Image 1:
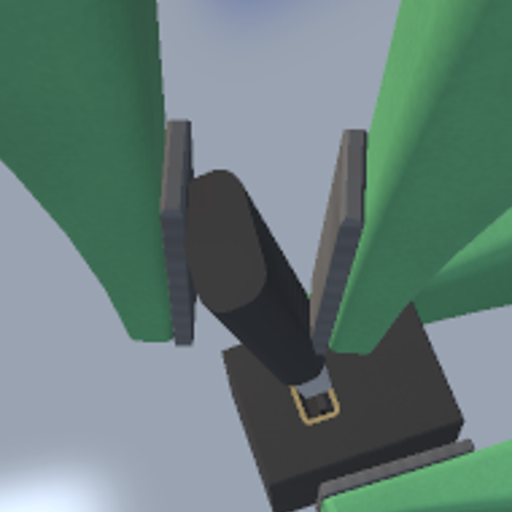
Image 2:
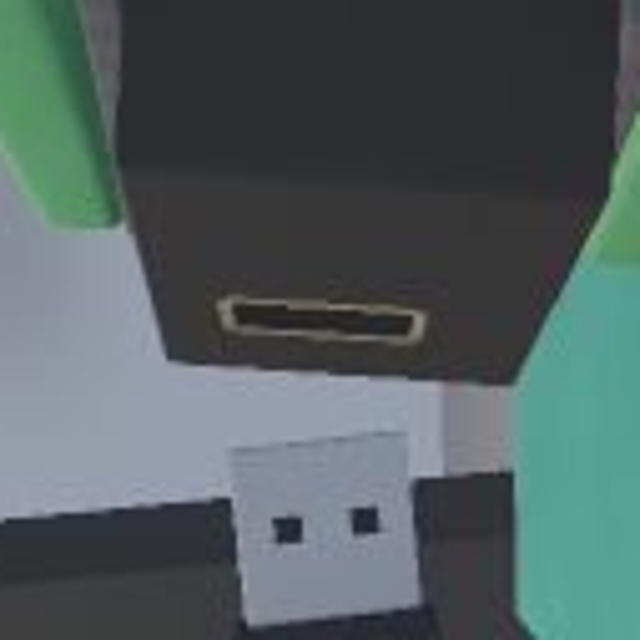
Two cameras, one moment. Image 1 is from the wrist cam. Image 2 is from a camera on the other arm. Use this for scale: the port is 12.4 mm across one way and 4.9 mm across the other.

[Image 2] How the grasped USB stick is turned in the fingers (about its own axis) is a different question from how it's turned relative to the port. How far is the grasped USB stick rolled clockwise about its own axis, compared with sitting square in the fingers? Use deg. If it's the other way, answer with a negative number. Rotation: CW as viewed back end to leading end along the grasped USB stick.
-20

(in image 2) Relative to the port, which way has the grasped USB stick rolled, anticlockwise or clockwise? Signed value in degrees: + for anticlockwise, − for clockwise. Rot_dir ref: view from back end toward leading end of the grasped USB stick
-5

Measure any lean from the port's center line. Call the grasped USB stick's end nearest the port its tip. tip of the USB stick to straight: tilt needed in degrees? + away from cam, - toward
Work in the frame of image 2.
+15°

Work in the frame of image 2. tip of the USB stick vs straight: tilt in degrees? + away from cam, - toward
-15°

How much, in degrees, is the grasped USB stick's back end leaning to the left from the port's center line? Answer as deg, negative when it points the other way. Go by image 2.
-10
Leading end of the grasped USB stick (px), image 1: [308, 358]
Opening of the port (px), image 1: [309, 384]
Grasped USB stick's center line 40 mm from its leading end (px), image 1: [234, 260]
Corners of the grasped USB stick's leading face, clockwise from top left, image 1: [285, 328], [312, 317], [332, 389], [305, 399]
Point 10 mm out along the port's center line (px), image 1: [308, 352]
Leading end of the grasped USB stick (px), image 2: [314, 440]
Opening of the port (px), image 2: [322, 320]
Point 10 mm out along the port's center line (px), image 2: [312, 464]
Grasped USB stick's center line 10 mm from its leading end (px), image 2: [329, 586]
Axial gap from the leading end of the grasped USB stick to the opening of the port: 8.3 mm
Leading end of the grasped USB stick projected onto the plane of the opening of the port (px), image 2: [322, 320]
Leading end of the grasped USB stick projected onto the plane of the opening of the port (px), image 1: [309, 384]
